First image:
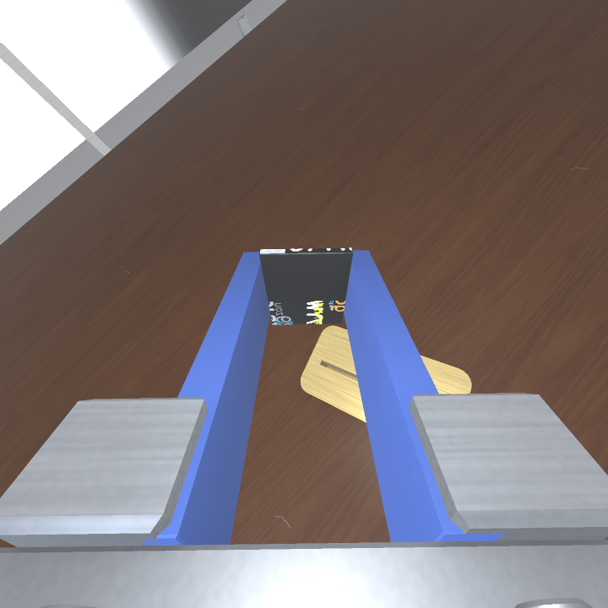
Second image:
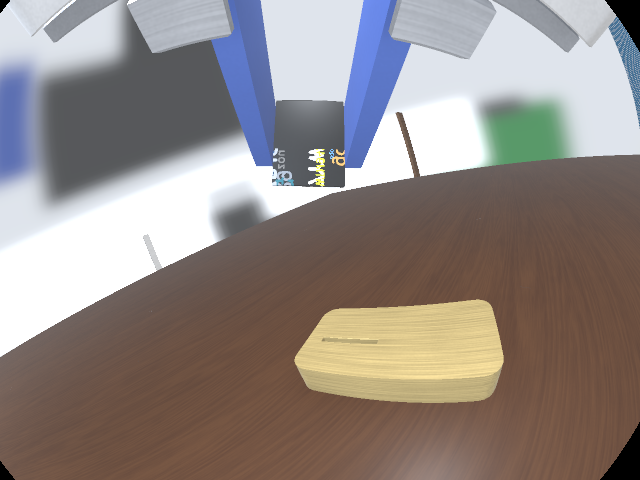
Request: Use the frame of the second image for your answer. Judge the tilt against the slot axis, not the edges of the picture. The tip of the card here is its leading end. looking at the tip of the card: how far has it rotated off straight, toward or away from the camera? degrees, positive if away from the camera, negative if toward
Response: -11°
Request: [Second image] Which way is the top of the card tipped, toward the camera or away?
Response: away
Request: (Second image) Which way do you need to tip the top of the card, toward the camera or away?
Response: toward
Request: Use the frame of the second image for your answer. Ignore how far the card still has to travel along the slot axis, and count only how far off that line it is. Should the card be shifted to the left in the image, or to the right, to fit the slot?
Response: It should be shifted to the left.
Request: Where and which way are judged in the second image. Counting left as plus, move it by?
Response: 3 mm
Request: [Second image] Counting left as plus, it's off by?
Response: -3 mm
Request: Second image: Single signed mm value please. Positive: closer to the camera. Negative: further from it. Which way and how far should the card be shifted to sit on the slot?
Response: 2
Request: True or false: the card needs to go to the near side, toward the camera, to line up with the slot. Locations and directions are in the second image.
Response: True
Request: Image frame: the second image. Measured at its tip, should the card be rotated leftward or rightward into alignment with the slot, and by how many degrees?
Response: Rightward, 19°
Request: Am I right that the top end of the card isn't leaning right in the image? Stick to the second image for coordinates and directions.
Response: No
